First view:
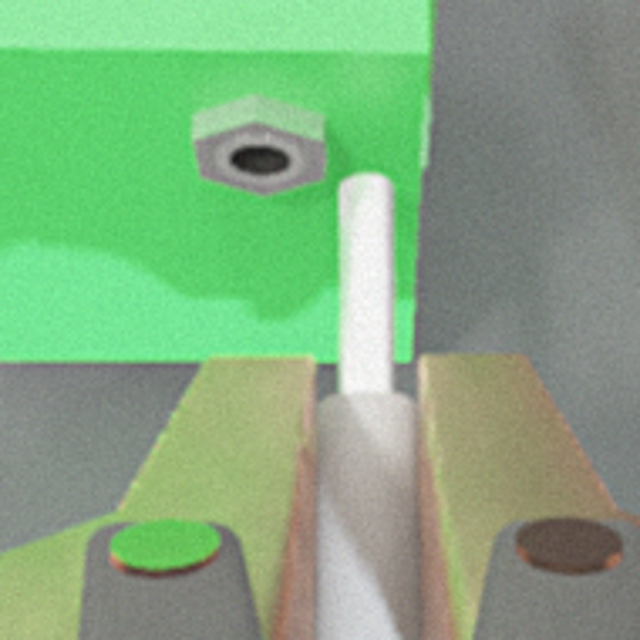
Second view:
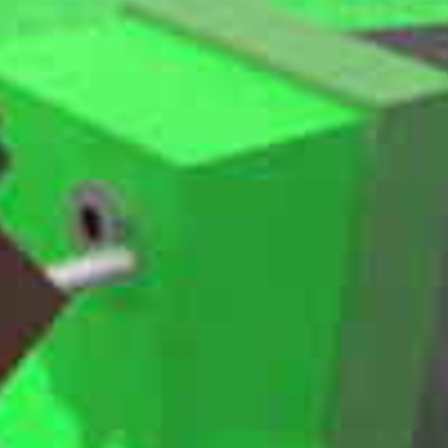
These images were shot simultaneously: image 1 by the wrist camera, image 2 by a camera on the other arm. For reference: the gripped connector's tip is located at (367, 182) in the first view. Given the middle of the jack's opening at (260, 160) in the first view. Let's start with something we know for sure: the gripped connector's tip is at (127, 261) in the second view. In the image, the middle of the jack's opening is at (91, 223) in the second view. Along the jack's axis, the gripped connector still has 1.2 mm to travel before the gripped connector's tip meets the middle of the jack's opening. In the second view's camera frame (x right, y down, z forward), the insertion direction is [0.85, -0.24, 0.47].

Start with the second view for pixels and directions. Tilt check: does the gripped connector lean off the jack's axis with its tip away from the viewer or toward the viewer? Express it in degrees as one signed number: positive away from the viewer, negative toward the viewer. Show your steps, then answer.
Tip at (127, 261)
10 mm back along its center line: (55, 284)
If it were straight, that would be at (54, 283)
The difference has a component of 0.2 px toward the viewer
At about 5.09 px/mm, that's 0.2 / 5.09 = 0.0 mm
Its tail end leans asin(0.0 / 10) = 0° that way
=> 0
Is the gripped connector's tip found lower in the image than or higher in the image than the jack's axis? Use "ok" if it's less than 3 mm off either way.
Lower
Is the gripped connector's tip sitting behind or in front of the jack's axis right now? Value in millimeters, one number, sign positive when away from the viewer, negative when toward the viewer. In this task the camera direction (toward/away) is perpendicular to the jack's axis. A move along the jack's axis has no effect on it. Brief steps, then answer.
The second view: tip at (127, 261), jack at (91, 223)
The first view: tip at (367, 182), jack at (260, 160)
Let g be the gap along the axis, d the offset away from the second view's camera, and s the offset downward in the second view
s ≈ 5.2 mm
In the second view it looks -2.7 mm out along the axis: 0.82 g + 0.57 d - 0.01 s = -2.7
In the first view it looks 8.1 mm across the axis (right is positive): -0.8 d + 0.6 s = 8.1
Solving: g = 1.1 mm, d = -6.2 mm
=> -6.2
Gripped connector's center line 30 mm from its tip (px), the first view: (367, 585)
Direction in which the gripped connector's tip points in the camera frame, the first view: [-0.01, -0.86, 0.50]
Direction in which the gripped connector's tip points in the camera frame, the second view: [0.84, -0.25, 0.47]
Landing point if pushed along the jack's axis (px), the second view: (135, 258)
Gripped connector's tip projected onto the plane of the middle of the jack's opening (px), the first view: (367, 168)
